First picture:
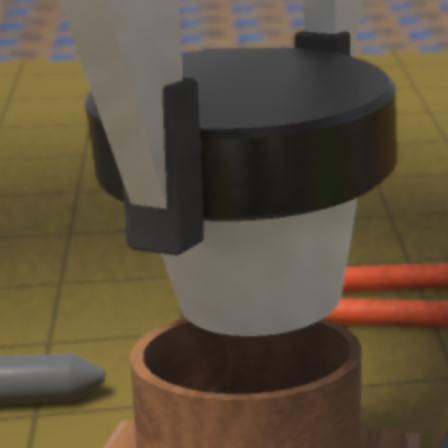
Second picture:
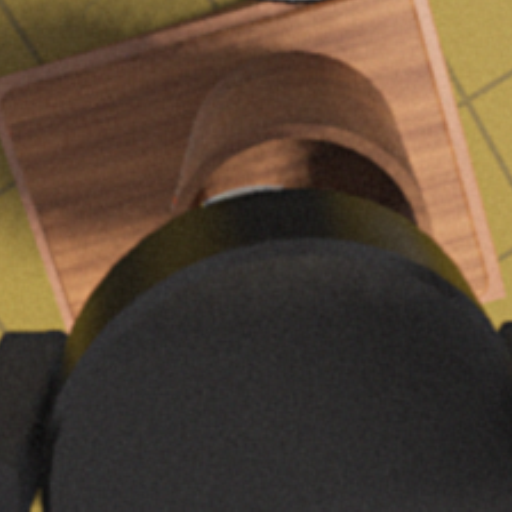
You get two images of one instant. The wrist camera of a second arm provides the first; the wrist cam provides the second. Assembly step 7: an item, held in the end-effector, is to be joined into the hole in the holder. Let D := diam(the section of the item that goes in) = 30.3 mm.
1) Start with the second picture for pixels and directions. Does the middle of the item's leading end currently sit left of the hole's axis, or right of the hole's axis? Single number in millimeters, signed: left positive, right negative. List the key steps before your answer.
Leading end at (259,281), hole at (300,254)
Gap along the axis ≈ 6.6 mm
Pushed straight in, it lands at (260,255)
Its miss has a component of 40.1 px left
Scale that way ≈ 7.97 px/mm
Offset = 40.1 / 7.97 = 5.0 mm
So: 5.0
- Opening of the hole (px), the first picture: (248,349)
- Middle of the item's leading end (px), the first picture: (261,297)
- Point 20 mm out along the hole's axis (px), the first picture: (244,222)
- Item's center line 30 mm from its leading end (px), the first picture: (245,107)
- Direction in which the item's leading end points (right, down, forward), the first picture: [-0.01, 0.90, 0.44]
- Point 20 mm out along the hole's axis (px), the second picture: (304,343)
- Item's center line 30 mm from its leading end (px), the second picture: (290,451)
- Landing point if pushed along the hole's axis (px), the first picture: (262,337)
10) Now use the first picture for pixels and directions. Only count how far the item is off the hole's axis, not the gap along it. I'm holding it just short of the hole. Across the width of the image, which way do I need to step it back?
To the left.
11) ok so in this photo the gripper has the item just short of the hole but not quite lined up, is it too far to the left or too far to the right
too far to the right
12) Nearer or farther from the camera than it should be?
farther
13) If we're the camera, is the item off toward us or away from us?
away from us
